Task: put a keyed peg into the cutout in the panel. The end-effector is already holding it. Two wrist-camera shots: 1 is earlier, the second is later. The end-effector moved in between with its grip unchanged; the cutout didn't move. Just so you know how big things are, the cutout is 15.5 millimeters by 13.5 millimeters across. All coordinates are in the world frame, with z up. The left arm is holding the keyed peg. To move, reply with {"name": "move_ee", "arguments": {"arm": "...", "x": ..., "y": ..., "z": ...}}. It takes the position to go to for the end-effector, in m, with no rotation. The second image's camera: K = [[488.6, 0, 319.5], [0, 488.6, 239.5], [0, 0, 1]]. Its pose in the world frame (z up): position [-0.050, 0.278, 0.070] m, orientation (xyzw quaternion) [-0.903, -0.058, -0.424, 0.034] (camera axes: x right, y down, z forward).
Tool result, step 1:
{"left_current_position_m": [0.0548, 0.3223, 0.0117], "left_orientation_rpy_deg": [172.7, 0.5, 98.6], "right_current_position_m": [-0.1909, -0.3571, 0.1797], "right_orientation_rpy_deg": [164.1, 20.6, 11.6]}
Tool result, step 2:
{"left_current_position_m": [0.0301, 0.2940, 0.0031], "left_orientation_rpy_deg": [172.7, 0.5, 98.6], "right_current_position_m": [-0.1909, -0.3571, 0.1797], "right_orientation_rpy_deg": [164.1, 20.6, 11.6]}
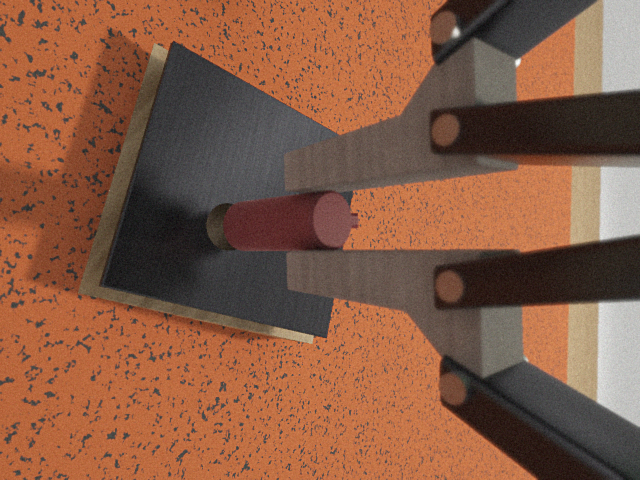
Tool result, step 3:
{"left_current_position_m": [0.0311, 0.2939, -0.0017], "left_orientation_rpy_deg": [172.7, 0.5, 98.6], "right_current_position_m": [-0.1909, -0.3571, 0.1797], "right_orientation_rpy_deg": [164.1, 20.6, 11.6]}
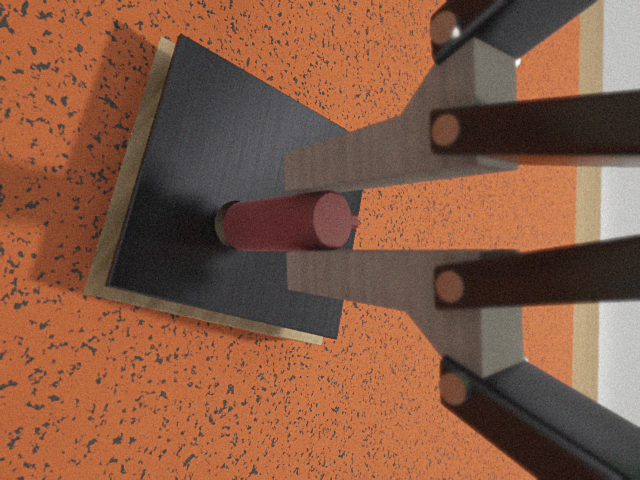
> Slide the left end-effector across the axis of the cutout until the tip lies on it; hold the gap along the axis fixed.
{"name": "move_ee", "arguments": {"arm": "left", "x": 0.0319, "y": 0.2948, "z": -0.0016}}
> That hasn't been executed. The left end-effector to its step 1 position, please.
{"name": "move_ee", "arguments": {"arm": "left", "x": 0.0548, "y": 0.3223, "z": 0.0117}}
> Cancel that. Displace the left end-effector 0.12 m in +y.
{"name": "move_ee", "arguments": {"arm": "left", "x": 0.0311, "y": 0.4139, "z": -0.0017}}
